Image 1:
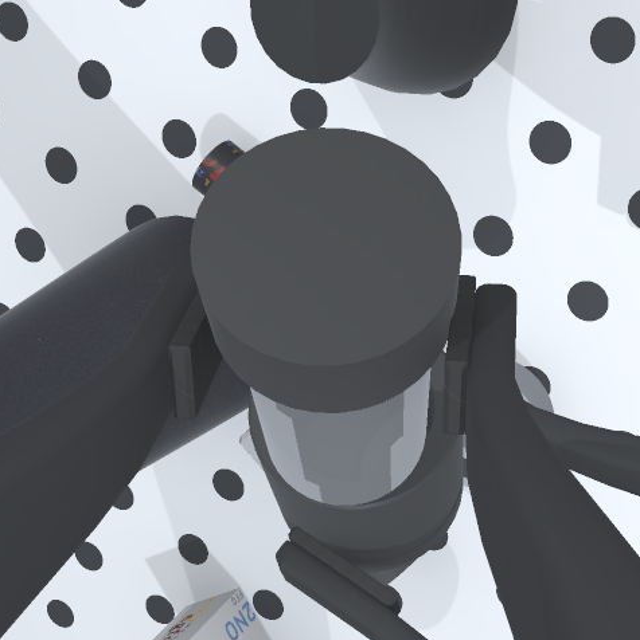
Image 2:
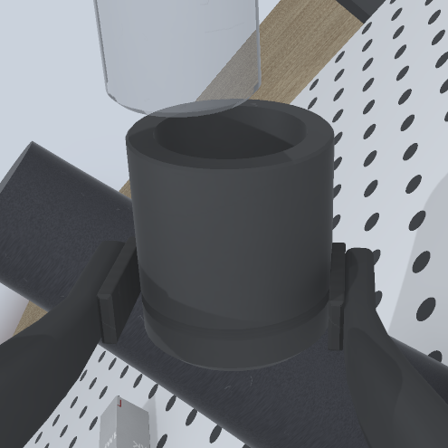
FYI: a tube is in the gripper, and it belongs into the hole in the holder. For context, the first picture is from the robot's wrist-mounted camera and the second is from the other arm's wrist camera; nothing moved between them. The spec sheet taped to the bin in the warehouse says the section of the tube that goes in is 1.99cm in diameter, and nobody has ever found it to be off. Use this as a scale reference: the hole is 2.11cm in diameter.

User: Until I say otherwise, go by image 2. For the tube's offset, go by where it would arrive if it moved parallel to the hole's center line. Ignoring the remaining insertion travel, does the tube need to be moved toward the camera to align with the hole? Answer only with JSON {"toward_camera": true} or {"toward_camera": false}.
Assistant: {"toward_camera": false}

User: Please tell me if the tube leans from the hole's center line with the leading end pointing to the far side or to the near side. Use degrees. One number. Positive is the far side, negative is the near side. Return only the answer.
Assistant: 4

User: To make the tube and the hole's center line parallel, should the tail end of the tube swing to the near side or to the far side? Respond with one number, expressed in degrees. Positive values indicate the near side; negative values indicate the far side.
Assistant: -4

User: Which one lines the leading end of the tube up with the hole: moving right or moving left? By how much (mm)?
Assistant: right, 5.8 mm

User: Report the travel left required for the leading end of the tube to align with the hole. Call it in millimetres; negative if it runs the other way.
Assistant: -5.8

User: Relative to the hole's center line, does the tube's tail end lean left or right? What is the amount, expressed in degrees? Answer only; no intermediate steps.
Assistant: left, 1°
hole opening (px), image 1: (355, 405)
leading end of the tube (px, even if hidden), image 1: (346, 430)
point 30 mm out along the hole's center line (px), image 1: (334, 299)
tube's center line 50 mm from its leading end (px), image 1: (327, 243)
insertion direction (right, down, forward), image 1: [-0.01, 0.46, 0.89]
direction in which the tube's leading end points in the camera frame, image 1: [-0.06, 0.42, 0.91]
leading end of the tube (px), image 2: (185, 89)
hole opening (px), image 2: (231, 130)
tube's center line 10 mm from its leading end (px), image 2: (178, 13)
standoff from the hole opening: 6.6 mm
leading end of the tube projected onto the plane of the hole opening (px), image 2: (188, 137)
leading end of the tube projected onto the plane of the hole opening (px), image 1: (350, 449)
